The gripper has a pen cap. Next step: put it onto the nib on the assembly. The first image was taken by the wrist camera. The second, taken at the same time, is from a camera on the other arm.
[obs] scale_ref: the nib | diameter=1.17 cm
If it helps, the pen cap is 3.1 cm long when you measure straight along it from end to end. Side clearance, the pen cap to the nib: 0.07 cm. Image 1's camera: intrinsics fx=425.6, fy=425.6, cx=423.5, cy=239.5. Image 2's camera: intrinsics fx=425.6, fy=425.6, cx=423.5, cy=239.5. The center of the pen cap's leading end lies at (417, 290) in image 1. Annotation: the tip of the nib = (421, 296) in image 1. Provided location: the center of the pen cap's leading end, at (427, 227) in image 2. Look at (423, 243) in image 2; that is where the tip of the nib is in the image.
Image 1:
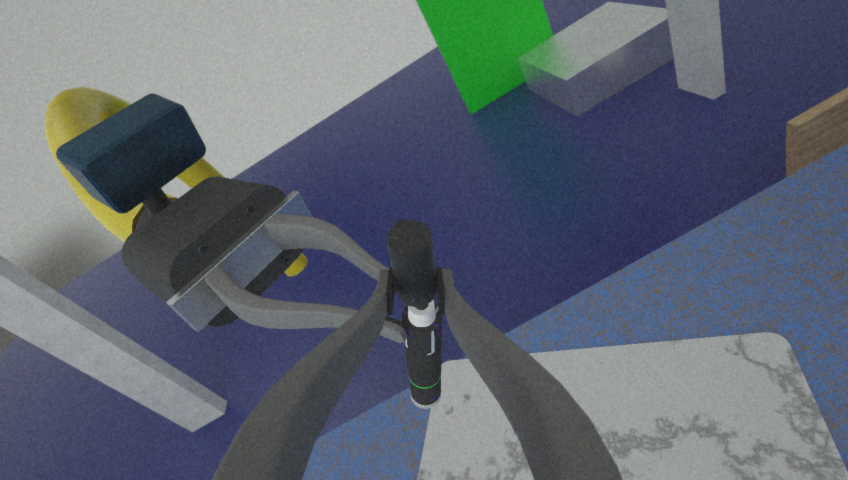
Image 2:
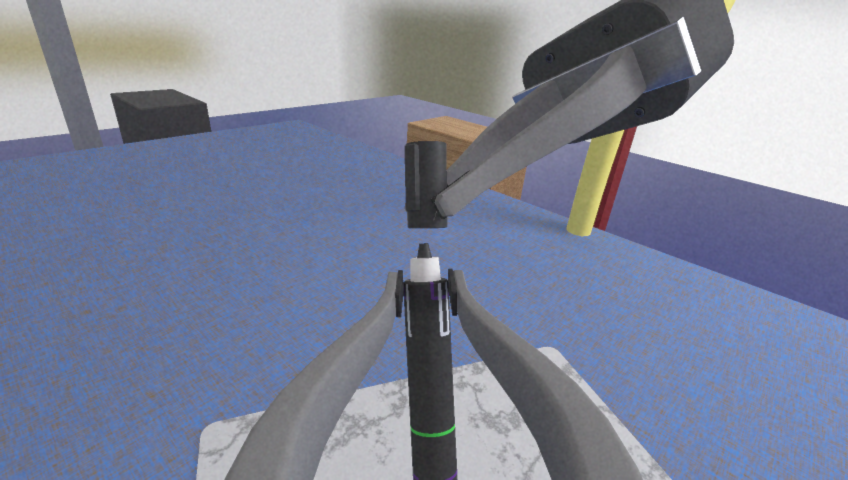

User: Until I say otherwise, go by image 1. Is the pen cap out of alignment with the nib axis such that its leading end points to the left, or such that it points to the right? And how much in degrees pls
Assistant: Right, 3°
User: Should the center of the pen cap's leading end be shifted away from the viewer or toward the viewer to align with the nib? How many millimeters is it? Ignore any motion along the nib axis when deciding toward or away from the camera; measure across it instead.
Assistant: Away, 1.2 mm
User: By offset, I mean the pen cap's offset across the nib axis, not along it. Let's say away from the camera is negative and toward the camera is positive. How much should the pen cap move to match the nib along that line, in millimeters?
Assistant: -1.2 mm
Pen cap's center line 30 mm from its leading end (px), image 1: (409, 238)
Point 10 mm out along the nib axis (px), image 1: (420, 281)
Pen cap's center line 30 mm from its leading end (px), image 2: (426, 147)
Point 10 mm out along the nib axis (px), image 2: (422, 217)
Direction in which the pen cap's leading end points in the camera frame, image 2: [0.02, 1.00, 0.07]
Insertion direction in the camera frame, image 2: [0.05, 1.00, 0.02]
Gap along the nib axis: 5.9 mm
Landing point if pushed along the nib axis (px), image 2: (428, 243)
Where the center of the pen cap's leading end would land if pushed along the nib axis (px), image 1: (417, 299)
